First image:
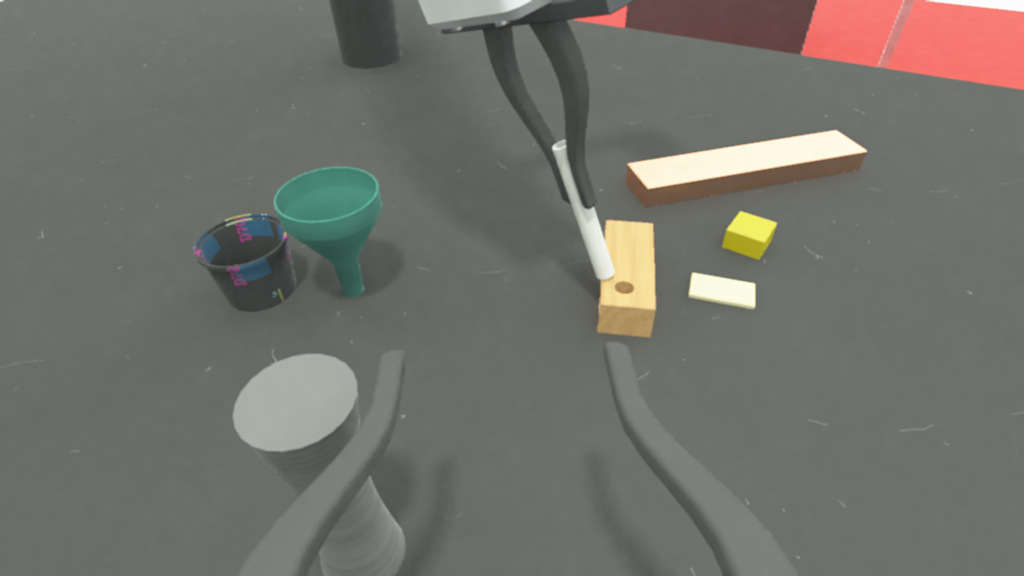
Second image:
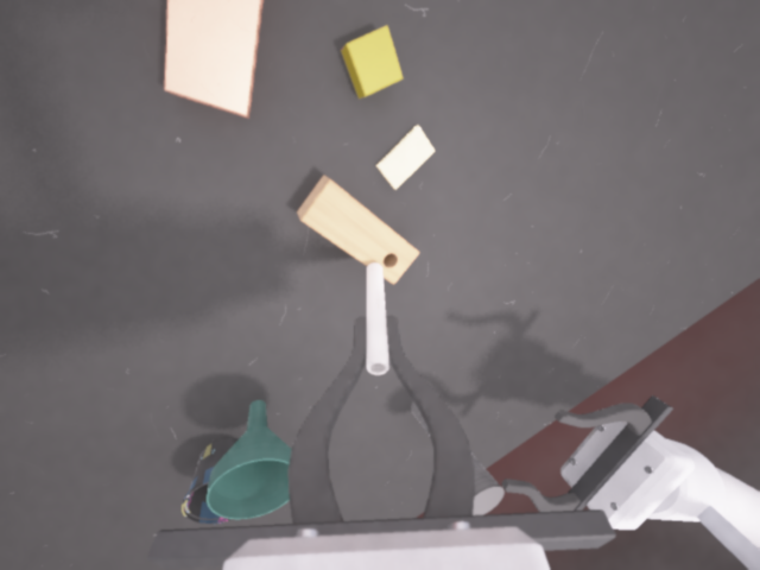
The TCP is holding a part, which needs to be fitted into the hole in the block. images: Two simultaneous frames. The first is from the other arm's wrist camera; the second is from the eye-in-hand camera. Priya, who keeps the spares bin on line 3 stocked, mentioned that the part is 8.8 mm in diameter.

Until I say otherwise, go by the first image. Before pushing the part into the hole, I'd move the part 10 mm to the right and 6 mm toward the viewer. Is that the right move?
Not yet. Tilt the part's back end 20 deg to the right and 4 deg toward the viewer, pivoting on its tip. Then make that move, and push it straight in.
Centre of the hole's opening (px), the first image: (624, 287)
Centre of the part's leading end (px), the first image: (605, 273)
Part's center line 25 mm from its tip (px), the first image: (590, 230)
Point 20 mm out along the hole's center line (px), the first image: (628, 254)
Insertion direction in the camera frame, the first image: [0.02, 0.75, 0.66]
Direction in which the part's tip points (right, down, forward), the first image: [0.35, 0.78, 0.52]
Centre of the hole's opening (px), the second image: (390, 260)
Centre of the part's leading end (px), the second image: (374, 269)
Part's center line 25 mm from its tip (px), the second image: (375, 297)
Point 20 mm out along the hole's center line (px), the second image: (403, 273)
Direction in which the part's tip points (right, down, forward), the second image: [-0.03, -0.62, 0.79]
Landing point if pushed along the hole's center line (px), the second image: (373, 267)
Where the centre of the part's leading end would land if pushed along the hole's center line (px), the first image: (604, 277)

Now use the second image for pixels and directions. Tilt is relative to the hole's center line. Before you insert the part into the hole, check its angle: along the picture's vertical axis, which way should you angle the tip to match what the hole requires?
Down

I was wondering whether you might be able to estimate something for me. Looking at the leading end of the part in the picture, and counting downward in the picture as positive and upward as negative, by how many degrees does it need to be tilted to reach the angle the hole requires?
+12°

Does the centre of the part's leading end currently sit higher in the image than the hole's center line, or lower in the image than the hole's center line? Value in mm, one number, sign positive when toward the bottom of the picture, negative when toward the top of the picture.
3

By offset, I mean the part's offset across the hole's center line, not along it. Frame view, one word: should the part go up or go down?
up
